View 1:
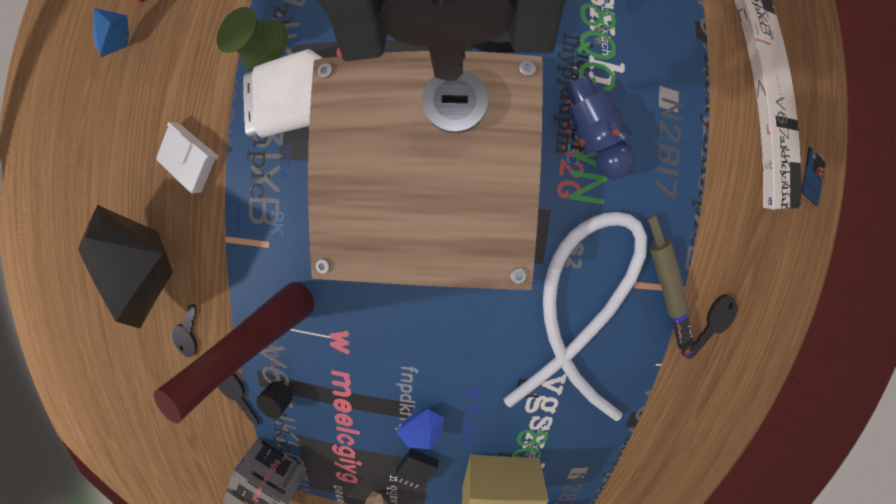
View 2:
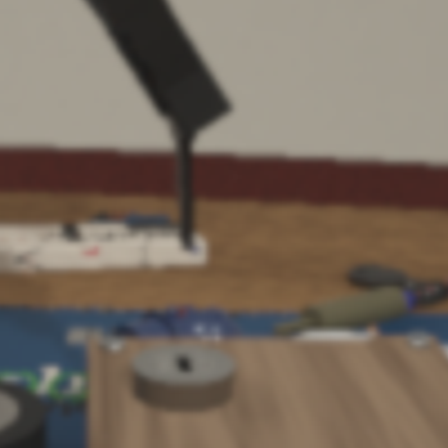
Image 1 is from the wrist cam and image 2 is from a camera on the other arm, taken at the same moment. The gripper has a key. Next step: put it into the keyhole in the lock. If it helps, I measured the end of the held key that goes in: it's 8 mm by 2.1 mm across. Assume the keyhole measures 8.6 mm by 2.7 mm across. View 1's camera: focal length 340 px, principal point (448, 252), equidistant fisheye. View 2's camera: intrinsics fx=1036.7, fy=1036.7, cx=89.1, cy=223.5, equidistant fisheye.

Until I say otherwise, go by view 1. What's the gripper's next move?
Tilt the key's top 3.6 deg down in the image, pivoting on its tip. Twist it 4.1 deg clockwise, as seen from its top. Then push it straight in.
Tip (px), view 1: (451, 76)
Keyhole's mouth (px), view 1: (454, 99)
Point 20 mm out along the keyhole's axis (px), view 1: (452, 82)
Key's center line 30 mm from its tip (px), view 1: (446, 19)
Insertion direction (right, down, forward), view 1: [0.06, -0.21, 0.98]
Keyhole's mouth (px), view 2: (183, 363)
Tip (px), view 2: (186, 248)
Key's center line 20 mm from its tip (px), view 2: (183, 150)
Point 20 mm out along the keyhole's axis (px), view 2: (187, 271)
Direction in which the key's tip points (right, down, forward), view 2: [0.06, 0.97, 0.24]
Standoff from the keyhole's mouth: 25 mm
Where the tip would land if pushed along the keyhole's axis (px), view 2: (183, 363)
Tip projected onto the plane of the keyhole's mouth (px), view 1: (454, 98)
